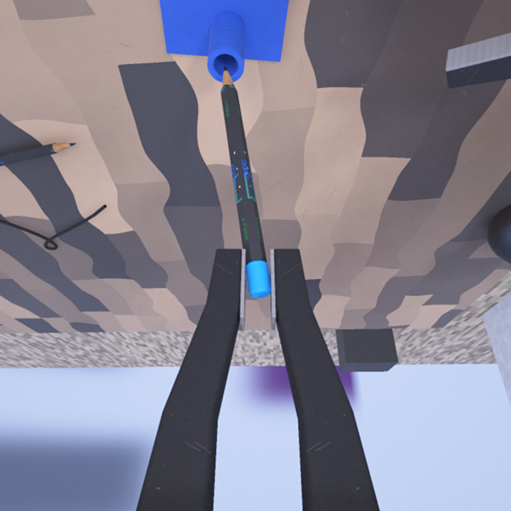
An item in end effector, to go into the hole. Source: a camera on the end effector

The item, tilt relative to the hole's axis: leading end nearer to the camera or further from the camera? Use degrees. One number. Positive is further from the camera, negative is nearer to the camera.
-1.5

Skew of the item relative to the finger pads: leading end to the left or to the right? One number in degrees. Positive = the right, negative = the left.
-8.2

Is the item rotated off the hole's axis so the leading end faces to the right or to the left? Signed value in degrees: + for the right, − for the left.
-8.5

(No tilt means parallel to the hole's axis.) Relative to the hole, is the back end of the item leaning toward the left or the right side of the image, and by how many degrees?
Toward the right side, 8.5 degrees

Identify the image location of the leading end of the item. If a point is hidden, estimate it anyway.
[225, 66]

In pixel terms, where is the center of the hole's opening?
[225, 66]

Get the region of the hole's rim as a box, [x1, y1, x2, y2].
[213, 54, 237, 77]

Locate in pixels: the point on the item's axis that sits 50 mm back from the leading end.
[236, 140]

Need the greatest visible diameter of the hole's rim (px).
25 px

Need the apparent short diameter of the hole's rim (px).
22 px

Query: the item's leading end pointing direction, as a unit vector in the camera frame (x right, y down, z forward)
[-0.14, -0.88, 0.45]

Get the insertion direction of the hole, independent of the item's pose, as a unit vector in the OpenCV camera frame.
[0.00, -0.87, 0.49]

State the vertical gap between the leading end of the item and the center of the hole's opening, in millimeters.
3.2 mm

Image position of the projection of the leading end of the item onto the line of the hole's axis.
[225, 70]

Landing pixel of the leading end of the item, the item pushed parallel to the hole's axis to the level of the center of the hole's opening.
[225, 63]

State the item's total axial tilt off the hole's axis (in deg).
8.6°
